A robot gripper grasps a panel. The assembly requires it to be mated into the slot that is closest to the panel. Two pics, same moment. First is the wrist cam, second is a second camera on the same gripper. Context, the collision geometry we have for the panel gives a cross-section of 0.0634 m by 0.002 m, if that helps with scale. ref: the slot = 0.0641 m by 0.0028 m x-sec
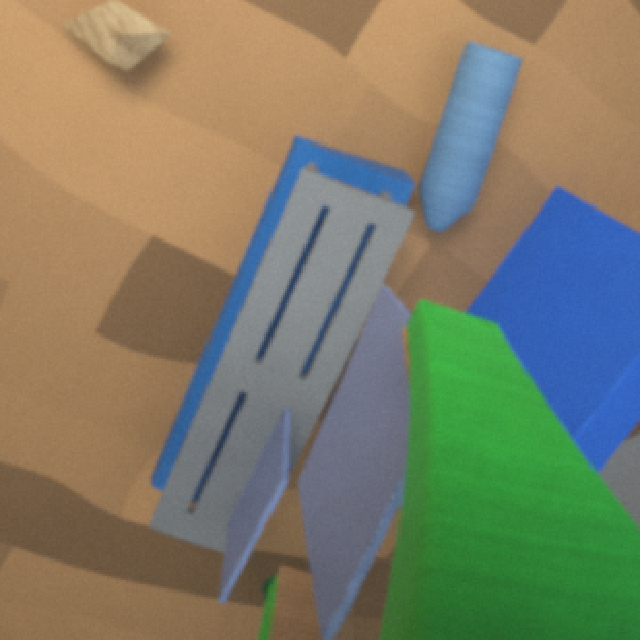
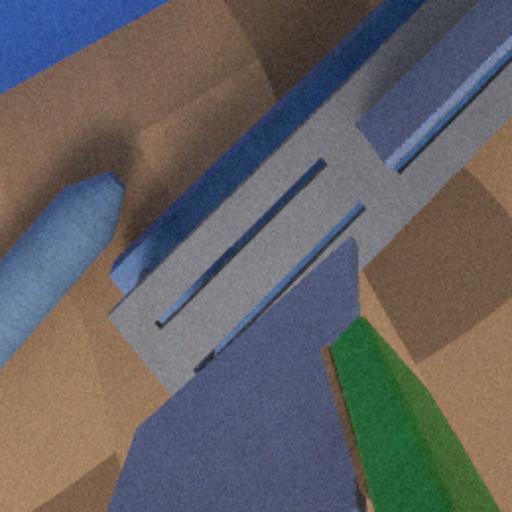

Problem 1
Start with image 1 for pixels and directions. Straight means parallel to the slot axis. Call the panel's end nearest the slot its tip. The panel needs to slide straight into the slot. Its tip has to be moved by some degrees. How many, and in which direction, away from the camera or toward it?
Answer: 9 degrees, toward the camera.

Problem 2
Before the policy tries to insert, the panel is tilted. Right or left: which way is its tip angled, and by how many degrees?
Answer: Left, 5 degrees
